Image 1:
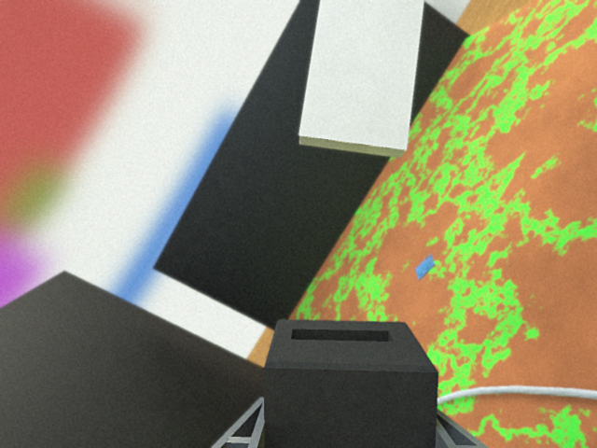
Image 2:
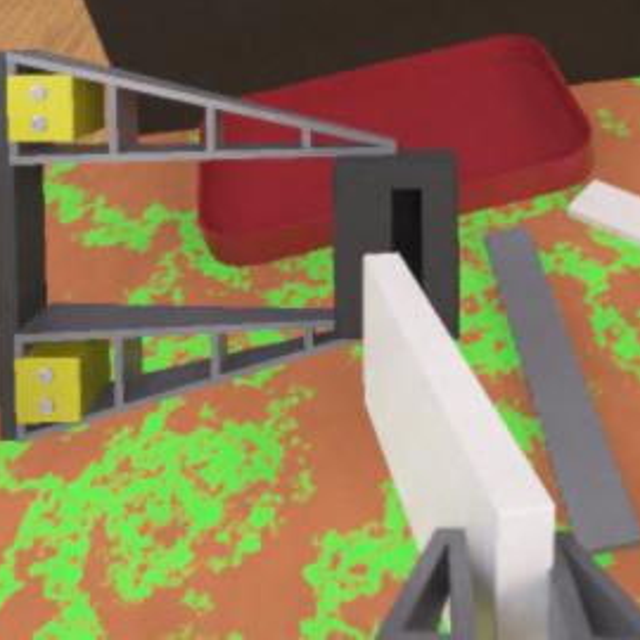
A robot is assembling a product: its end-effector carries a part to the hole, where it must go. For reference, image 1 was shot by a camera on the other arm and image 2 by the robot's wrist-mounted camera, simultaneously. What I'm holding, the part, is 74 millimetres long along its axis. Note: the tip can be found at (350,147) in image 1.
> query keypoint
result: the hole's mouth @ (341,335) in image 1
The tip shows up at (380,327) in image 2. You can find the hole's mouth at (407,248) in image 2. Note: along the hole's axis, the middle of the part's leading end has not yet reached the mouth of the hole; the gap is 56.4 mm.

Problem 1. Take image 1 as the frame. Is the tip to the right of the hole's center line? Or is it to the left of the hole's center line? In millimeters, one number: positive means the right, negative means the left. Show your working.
Tip at (350,147), hole at (341,335)
Gap along the axis ≈ 56.4 mm
Pushed straight in, it lands at (347,341)
Its miss has a component of 6.4 px to the right
Scale that way ≈ 3.34 px/mm
Offset = 6.4 / 3.34 = 1.9 mm
So: +1.9
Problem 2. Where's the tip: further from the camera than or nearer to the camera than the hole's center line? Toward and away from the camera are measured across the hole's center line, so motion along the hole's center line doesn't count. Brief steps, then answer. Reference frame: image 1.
Image 1: tip at (350,147), hole at (341,335)
Image 2: tip at (380,327), hole at (407,248)
Let g be the gap along the axis, d the offset away from image 1's camera, and s the offset to the right in image 1
s ≈ 1.9 mm
In image 1 it looks 50.0 mm out along the axis: 0.92 g + 0.4 d = 50.0
In image 2 it looks -4.5 mm across the axis (right is positive): 1.0 d - 0.04 s = -4.5
Solving: g = 56.3 mm, d = -4.4 mm
So: Nearer
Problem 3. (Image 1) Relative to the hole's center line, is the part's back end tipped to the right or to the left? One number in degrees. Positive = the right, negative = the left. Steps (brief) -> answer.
Tip at (350,147)
30 mm back along its center line: (364,48)
If it were straight, that would be at (352,34)
The difference has a component of 12.8 px to the right
At about 3.63 px/mm, that's 12.8 / 3.63 = 3.5 mm
Its back end leans asin(3.5 / 30) = 7° that way, so its tip points to the left
So: +7
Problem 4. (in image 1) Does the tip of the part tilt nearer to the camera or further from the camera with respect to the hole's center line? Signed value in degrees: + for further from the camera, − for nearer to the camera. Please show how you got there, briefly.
If it were straight, the part would be seen about 96° from end-on
It's seen about 111° from end-on
Its back end leans 111 - 96 = 15° further from the camera, so its tip points nearer to the camera
So: -15
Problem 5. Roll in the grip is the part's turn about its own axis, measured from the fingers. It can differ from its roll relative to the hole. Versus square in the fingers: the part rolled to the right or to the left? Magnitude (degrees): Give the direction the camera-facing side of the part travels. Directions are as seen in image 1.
Left, 1°
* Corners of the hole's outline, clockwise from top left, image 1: (292,328), (388,331), (394,341), (290,339)
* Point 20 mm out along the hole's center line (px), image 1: (342,271)
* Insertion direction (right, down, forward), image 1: [0.00, 0.99, 0.11]
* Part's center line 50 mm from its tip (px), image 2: (458,493)
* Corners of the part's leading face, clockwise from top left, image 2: (363,255), (397,252), (397,396), (364,400)
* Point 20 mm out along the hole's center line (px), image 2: (406,269)
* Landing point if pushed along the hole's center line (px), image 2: (389,254)
